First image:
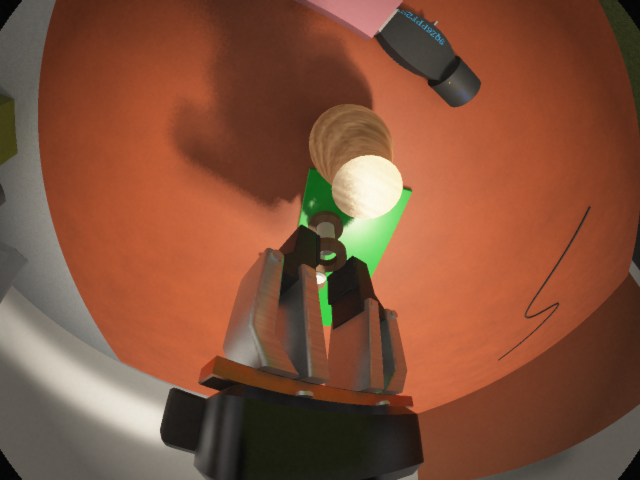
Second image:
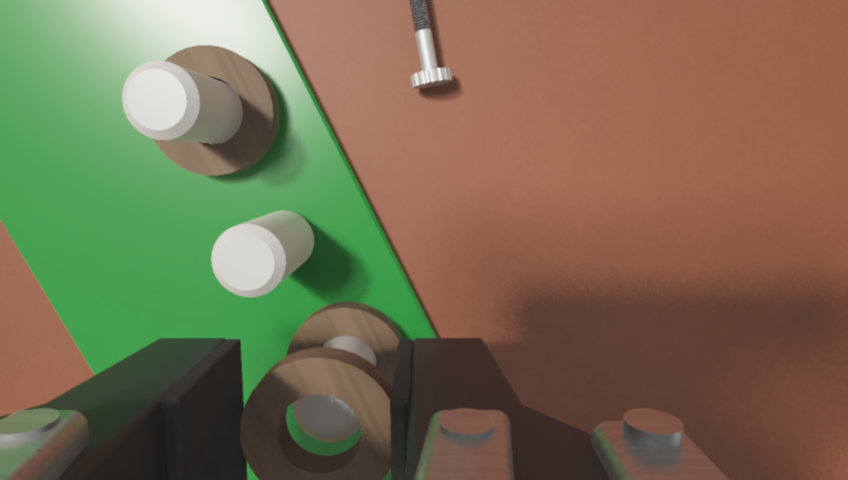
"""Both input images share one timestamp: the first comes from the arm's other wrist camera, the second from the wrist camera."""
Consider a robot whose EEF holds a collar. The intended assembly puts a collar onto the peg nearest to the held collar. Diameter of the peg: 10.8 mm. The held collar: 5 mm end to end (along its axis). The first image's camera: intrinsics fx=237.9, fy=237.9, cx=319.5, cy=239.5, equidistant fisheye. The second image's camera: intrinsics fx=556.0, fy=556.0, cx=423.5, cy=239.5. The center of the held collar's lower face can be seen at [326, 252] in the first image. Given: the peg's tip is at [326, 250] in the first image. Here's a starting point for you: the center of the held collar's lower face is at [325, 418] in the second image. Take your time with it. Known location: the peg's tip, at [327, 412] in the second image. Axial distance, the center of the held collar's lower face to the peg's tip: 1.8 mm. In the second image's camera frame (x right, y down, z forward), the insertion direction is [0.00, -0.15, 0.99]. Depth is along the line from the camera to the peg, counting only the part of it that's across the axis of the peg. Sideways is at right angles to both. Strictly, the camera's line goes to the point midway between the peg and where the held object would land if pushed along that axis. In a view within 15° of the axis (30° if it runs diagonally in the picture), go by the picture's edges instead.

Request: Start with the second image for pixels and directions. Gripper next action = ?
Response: It's lined up and straight, so push it straight on.
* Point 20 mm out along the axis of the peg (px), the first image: [326, 277]
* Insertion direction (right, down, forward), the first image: [0.00, -0.63, 0.77]
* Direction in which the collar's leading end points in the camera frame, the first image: [0.00, -0.64, 0.77]
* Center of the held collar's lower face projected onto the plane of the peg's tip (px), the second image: [327, 412]
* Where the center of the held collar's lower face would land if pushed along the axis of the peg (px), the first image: [326, 250]
